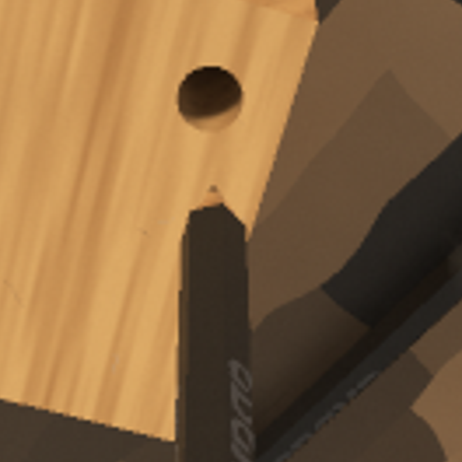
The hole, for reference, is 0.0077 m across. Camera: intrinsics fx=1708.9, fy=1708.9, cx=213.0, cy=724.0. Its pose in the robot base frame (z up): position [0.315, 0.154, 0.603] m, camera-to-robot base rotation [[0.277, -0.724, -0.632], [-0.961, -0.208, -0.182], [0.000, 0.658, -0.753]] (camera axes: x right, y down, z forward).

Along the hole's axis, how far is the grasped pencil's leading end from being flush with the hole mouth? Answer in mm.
11.0 mm
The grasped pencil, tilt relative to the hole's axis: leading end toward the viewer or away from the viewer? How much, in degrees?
0.0°
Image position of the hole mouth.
[210, 99]
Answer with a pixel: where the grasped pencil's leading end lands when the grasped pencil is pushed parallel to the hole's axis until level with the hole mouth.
[213, 149]
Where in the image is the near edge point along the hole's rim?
[210, 65]
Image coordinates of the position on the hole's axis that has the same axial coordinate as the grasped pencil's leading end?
[209, 137]
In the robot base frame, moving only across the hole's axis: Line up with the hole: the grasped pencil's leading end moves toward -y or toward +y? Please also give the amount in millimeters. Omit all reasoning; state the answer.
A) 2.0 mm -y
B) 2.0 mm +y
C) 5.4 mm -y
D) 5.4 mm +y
B
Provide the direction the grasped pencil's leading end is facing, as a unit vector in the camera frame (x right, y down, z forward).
[0.00, -0.66, 0.75]
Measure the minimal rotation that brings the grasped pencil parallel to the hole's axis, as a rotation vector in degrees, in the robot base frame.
[0, 0, 0]
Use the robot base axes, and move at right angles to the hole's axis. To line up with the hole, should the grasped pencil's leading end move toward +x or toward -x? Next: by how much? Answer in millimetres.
+x, 5.6 mm
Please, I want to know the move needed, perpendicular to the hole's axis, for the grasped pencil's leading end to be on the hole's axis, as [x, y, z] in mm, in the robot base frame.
[5.6, 2.0, 0.0]
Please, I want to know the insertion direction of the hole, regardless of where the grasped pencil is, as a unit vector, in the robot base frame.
[0.00, 0.00, -1.00]
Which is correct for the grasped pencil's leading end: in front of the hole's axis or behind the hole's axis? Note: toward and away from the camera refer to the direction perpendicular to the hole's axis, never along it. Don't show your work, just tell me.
behind
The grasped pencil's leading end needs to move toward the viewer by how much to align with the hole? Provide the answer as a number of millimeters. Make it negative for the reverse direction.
6.0
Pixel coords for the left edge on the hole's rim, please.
[176, 99]
